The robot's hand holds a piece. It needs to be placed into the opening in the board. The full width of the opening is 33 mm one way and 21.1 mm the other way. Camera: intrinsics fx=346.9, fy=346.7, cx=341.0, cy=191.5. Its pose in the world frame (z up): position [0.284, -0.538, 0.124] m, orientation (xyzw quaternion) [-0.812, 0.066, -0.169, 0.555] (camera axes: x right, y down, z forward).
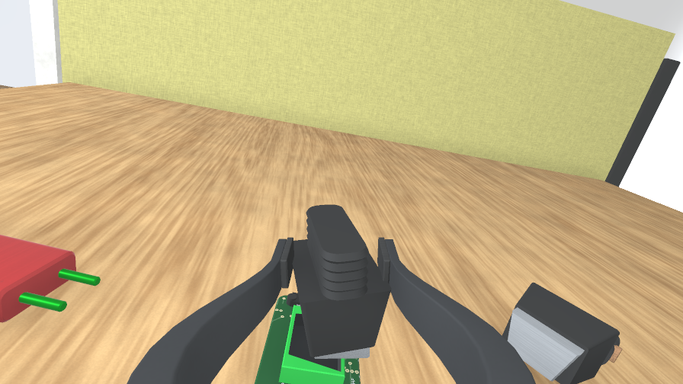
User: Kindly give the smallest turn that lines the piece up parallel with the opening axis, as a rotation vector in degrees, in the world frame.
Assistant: [4, 11, 0]

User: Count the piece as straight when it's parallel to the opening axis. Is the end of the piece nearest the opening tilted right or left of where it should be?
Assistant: right

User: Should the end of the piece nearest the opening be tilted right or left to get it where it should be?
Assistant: left

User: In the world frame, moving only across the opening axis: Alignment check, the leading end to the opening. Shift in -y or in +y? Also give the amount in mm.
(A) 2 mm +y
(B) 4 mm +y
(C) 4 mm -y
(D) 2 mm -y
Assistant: B

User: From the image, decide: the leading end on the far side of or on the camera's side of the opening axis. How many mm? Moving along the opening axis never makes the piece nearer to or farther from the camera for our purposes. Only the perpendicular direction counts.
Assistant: camera's side, 1 mm

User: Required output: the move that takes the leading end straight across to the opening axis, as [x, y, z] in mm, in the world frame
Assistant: [-6.0, 3.6, 0.0]

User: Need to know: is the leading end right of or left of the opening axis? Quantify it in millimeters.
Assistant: right, 7 mm

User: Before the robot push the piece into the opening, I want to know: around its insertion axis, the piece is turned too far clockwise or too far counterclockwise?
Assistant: Too far counterclockwise

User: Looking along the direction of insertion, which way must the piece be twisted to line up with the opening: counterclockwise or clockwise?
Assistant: clockwise

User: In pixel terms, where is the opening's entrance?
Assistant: (316, 336)

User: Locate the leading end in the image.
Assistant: (334, 334)

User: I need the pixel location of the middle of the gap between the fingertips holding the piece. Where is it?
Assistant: (335, 249)

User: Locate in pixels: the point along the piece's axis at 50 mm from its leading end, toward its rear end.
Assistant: (333, 225)

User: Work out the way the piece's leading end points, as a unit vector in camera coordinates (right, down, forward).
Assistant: [0.00, 0.95, 0.32]

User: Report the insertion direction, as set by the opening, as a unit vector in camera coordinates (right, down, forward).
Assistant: [-0.20, 0.92, 0.33]

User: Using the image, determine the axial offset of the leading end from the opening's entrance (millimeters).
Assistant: 4 mm

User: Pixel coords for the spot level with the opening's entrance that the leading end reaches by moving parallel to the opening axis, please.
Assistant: (332, 341)

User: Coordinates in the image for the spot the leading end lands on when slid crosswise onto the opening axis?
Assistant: (318, 328)

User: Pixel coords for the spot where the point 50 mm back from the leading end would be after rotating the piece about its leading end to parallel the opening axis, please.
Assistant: (360, 228)
